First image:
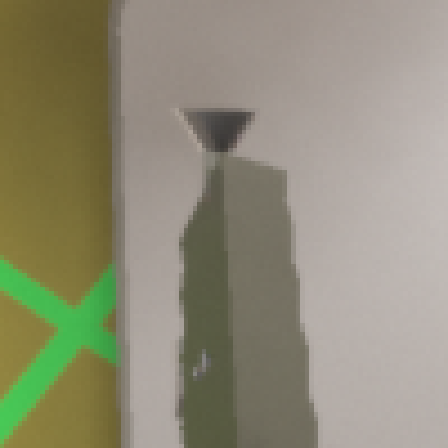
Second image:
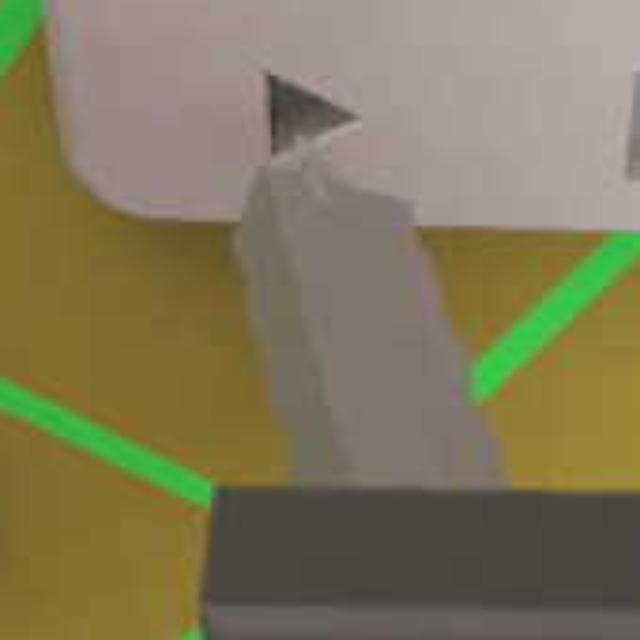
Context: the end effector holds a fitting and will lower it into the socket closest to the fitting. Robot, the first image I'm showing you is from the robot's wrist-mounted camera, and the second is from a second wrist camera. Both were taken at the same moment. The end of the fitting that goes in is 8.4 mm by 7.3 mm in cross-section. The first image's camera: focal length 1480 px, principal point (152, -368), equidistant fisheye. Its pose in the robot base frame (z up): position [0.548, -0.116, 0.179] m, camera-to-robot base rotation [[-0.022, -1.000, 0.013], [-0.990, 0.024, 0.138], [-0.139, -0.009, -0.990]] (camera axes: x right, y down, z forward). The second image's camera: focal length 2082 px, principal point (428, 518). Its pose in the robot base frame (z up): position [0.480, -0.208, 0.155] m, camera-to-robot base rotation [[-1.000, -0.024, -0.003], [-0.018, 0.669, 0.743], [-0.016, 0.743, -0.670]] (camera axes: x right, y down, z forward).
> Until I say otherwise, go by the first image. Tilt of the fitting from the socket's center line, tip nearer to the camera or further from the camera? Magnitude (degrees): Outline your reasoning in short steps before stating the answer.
Tip at (230, 176)
30 mm back along its center line: (241, 346)
If it were straight, that would be at (200, 288)
The difference has a component of 50.5 px further from the camera
At about 9.53 px/mm, that's 50.5 / 9.53 = 5.3 mm
Its tail end leans asin(5.3 / 30) = 10° that way, so its tip points nearer to the camera
=> 10° nearer
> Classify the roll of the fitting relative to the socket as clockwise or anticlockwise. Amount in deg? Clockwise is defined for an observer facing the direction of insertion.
22° clockwise
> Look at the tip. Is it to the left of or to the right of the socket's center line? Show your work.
Tip at (230, 176), socket at (216, 132)
Gap along the axis ≈ 11.3 mm
Pushed straight in, it lands at (238, 143)
Its miss has a component of 24.2 px to the right
Scale that way ≈ 8.53 px/mm
Offset = 24.2 / 8.53 = 2.8 mm
=> right
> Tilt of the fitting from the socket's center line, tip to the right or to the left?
left
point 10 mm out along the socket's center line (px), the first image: (208, 160)
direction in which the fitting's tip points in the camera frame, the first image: [0.01, -0.20, 0.98]
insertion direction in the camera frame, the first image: [0.14, 0.01, 0.99]
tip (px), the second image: (308, 180)
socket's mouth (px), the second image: (299, 119)
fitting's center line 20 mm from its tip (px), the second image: (352, 325)
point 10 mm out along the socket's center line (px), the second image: (292, 195)
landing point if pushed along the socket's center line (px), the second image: (315, 95)
